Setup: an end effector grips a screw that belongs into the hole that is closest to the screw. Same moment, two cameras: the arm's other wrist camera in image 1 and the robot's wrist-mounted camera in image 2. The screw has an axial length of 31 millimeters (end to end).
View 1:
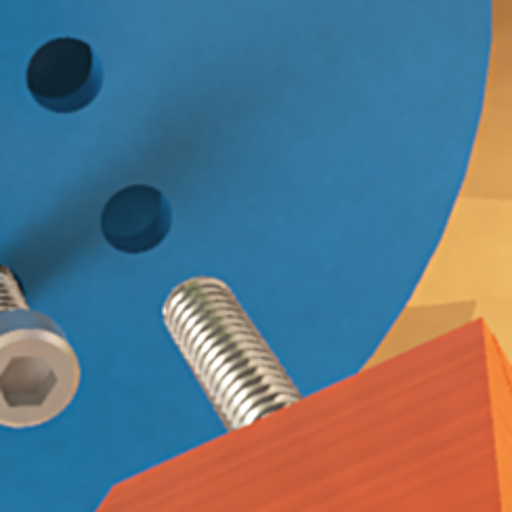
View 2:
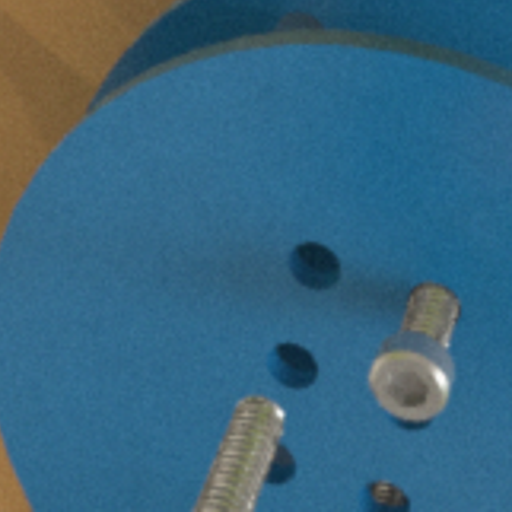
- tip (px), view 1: (197, 307)
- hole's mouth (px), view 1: (136, 219)
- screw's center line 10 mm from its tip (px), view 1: (253, 396)
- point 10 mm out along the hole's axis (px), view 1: (182, 285)
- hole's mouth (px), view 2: (314, 266)
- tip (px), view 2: (260, 416)
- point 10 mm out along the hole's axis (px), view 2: (285, 334)
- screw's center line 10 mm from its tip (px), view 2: (227, 501)
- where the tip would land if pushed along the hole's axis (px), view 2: (312, 291)
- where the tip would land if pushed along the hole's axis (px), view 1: (115, 189)

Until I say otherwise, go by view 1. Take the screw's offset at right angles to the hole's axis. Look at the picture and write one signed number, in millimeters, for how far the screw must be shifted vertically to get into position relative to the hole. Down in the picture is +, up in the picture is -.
+2.2 mm

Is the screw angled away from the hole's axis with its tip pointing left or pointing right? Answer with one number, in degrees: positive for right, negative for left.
+0.9

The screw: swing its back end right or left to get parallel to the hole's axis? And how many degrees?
right, 0.9 degrees
